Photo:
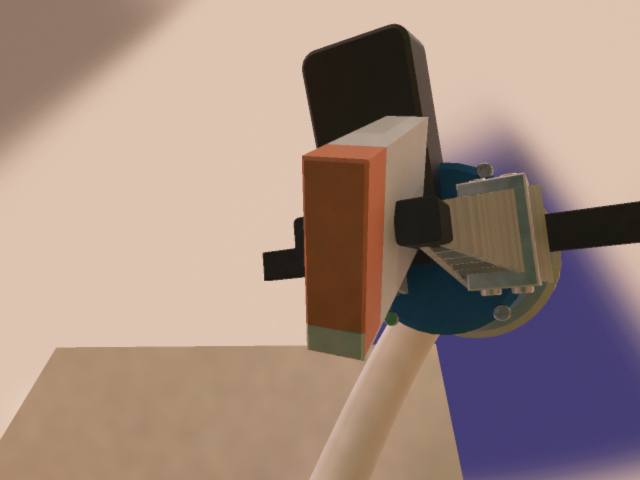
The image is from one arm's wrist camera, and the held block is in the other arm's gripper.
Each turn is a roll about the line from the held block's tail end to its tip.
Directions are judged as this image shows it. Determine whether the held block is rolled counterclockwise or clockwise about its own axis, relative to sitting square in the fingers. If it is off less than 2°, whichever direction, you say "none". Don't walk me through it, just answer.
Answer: clockwise
